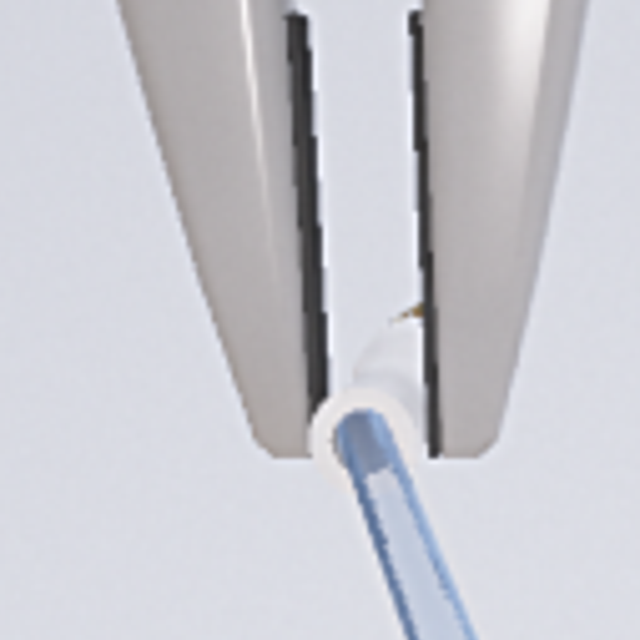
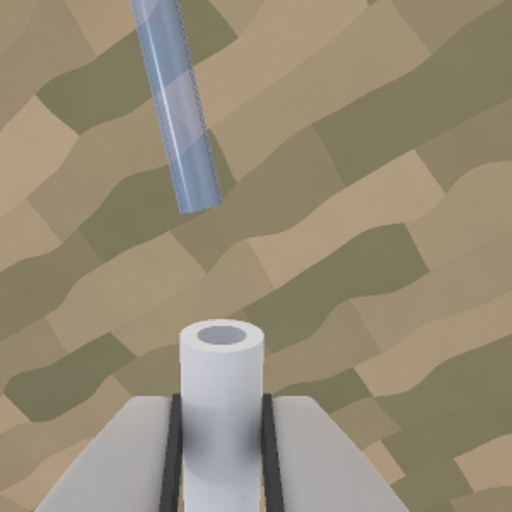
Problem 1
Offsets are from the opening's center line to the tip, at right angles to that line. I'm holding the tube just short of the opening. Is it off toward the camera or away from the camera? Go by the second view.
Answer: It's off toward the camera.
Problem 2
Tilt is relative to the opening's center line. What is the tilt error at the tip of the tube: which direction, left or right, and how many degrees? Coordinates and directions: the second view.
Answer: Right, 13°
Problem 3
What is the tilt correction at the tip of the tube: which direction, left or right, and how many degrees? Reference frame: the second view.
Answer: Left, 13°
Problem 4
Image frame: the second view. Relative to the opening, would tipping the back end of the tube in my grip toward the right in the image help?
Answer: Yes
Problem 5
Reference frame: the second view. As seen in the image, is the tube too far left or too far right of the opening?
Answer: Too far left
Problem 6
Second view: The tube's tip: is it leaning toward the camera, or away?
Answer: toward
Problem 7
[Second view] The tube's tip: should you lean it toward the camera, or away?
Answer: away
